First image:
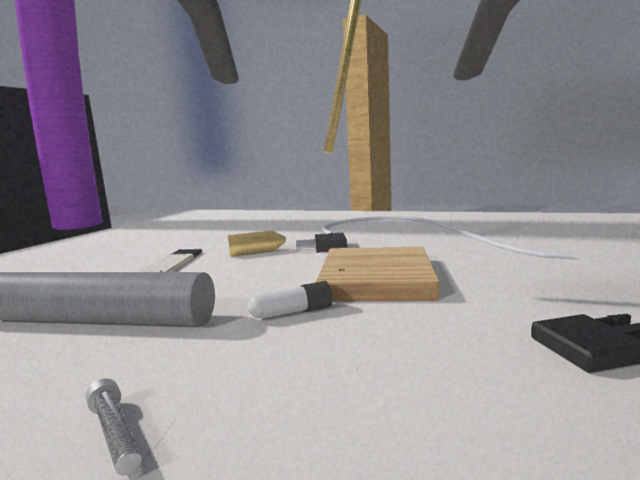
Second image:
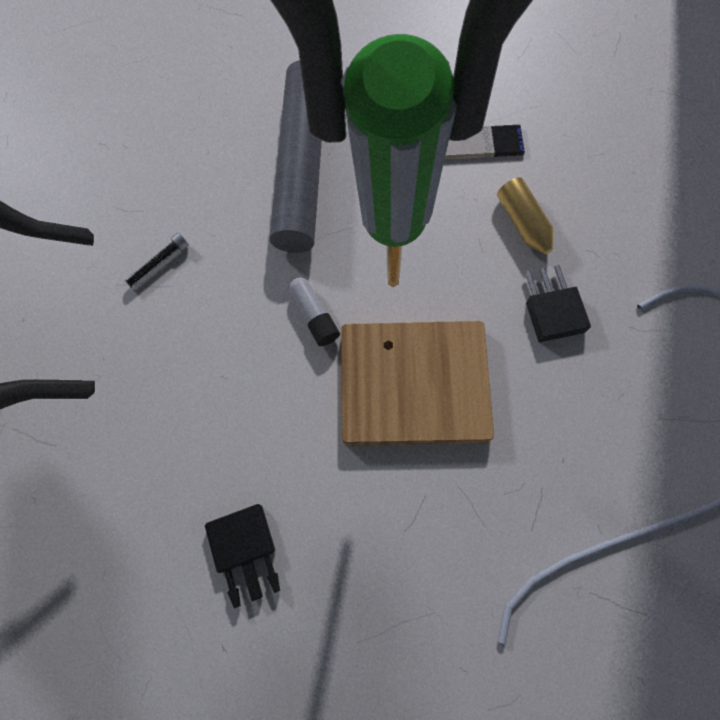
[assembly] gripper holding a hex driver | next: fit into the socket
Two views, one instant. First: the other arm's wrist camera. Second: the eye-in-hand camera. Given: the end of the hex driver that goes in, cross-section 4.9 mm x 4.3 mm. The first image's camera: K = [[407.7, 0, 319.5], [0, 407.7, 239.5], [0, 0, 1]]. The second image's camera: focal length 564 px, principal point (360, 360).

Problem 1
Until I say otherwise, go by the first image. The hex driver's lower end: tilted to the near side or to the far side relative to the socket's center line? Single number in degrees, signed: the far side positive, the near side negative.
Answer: 3

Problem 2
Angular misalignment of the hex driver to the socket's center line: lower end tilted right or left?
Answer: Left

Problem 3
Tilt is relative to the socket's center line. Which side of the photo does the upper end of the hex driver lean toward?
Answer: The right.

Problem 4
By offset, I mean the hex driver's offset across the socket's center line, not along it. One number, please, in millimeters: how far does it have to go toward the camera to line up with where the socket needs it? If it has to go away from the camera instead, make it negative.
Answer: +1.4 mm

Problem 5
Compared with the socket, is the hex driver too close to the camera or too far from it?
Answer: Too far

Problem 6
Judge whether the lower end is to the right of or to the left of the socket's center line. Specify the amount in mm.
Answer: 4.3 mm left

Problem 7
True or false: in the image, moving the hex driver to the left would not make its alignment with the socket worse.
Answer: False

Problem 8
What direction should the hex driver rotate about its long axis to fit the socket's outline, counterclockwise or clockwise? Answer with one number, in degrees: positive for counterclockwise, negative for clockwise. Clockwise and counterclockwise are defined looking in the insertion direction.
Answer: 1

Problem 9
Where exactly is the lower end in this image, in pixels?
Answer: (328, 152)

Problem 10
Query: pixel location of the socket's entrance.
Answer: (342, 269)

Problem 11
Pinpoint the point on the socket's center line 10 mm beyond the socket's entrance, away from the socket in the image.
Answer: (341, 252)

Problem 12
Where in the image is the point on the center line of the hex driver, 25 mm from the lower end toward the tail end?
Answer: (337, 102)

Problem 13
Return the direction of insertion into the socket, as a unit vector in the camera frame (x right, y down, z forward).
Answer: [0.06, 0.97, 0.22]

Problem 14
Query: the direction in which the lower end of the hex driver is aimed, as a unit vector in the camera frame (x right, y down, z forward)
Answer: [-0.18, 0.95, 0.27]

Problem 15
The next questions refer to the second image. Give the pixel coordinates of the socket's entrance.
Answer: (388, 345)

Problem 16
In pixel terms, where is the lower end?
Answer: (393, 281)

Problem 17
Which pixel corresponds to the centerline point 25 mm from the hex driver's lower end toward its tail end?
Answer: (393, 266)

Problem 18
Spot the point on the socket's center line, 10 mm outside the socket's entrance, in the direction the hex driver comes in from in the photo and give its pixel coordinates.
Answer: (388, 338)

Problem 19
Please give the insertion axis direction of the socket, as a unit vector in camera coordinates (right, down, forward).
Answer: [0.03, 0.31, 0.95]

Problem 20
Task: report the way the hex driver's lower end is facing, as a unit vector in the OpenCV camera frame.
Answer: [0.05, 0.07, 1.00]

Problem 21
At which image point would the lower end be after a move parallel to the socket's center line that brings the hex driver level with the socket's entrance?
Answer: (389, 336)

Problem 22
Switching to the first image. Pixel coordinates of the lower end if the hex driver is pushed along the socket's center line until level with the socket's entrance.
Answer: (334, 269)

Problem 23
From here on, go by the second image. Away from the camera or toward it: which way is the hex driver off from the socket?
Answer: away
